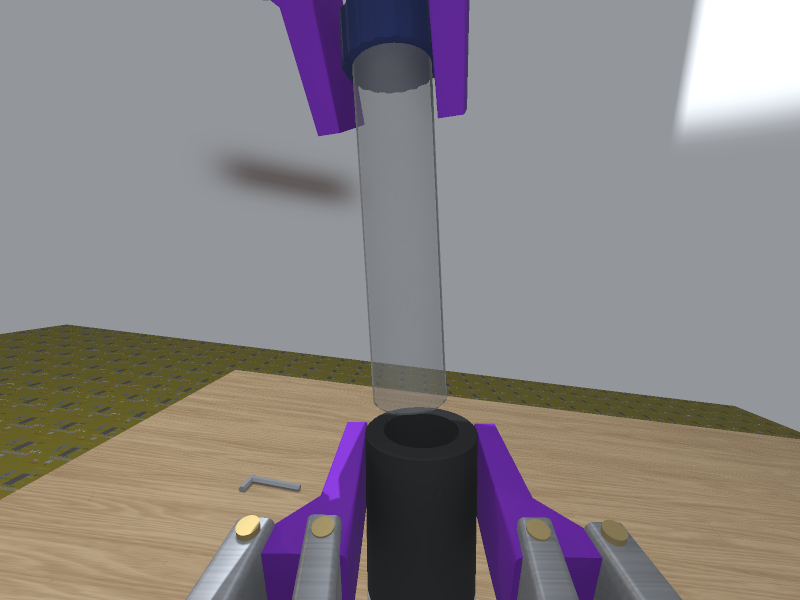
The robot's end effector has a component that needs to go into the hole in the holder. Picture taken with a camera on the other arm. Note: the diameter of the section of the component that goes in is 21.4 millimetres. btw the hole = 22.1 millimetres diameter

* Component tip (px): [410, 401]
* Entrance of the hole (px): [421, 428]
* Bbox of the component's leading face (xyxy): [377, 389, 443, 414]
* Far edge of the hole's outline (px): [420, 413]
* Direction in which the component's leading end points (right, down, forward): [0.05, 0.99, 0.08]
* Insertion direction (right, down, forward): [0.00, 1.00, 0.09]
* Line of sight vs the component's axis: 69°
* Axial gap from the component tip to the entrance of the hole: 8.3 mm
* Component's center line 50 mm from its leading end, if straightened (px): [409, 227]
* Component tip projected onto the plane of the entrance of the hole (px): [410, 428]
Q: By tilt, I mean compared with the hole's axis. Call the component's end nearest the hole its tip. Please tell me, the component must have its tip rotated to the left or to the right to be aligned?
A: To the left.
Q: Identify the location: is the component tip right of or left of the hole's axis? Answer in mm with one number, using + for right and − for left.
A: -3.2
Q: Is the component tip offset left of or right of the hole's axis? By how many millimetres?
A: Left, 3.2 mm
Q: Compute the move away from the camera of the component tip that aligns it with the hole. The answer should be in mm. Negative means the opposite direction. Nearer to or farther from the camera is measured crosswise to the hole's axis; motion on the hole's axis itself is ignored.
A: -0.1
